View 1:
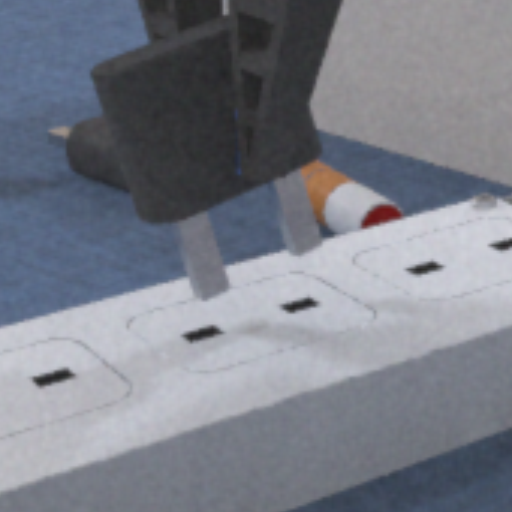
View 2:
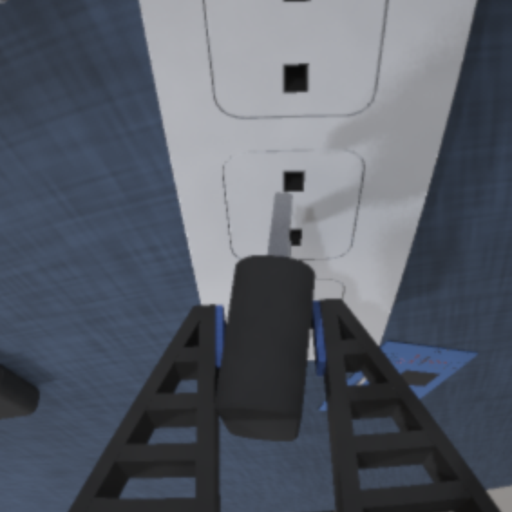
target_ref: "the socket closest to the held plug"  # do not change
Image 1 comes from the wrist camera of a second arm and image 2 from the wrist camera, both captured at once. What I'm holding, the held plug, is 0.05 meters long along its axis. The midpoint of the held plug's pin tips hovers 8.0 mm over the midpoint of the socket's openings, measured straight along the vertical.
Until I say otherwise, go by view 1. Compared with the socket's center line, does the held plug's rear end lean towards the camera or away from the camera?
away

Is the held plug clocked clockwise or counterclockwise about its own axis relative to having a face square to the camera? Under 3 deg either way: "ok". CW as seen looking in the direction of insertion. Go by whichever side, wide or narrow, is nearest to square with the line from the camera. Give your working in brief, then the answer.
Across its leading end, its midline runs from (199, 301) to (319, 244)
Square to the camera, that would run from (193, 294) to (327, 250)
So it's rolled about 23° counterclockwise
Final answer: counterclockwise

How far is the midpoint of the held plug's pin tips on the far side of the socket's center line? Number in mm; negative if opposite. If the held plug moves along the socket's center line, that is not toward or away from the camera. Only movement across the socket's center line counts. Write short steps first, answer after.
View 1: leading end at (260, 272), socket at (252, 319)
View 2: leading end at (283, 224), socket at (293, 211)
Let g be the gap along the axis, d the offset away from view 1's camera, and s the offset to the right in view 1
s ≈ 2.4 mm
In view 1 it looks 9.1 mm out along the axis: 0.92 g + 0.39 d = 9.1
In view 2 it looks -2.6 mm across the axis (right is positive): -0.85 d + 0.52 s = -2.6
Solving: g = 8.0 mm, d = 4.5 mm
Final answer: 4.5

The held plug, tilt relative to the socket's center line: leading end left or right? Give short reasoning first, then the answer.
Leading end at (260, 272)
50 mm back along its center line: (186, 38)
If it were straight, that would be at (243, 30)
The difference has a component of 57.9 px left
At about 5.21 px/mm, that's 57.9 / 5.21 = 11.1 mm
Its rear end leans asin(11.1 / 50) = 13° that way, so its leading end points right
Final answer: right
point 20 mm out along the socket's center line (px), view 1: (245, 224)
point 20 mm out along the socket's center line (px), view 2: (298, 272)
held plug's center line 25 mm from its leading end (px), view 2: (273, 318)
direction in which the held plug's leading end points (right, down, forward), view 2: [0.12, -0.94, 0.32]
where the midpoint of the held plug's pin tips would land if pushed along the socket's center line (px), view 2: (282, 200)
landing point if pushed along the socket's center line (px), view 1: (263, 309)
